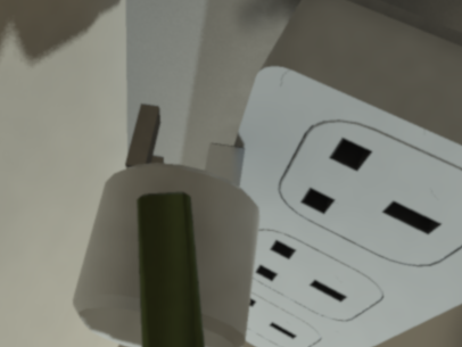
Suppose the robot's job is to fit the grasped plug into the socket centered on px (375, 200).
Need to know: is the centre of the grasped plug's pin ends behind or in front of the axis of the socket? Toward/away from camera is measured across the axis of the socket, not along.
Behind
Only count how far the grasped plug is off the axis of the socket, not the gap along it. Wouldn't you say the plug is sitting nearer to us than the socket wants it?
No
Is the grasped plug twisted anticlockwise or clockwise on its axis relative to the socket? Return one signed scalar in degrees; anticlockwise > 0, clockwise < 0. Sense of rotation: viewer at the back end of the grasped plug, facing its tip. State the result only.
+5
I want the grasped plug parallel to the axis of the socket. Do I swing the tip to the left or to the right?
Right
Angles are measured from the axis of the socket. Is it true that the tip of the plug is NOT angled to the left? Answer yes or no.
no
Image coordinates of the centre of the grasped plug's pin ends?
(194, 143)
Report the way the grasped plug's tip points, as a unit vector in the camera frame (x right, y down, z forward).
[0.21, -0.84, 0.49]
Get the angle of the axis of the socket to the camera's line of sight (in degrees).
58 degrees
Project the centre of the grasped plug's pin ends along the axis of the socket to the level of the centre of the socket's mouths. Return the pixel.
(201, 132)
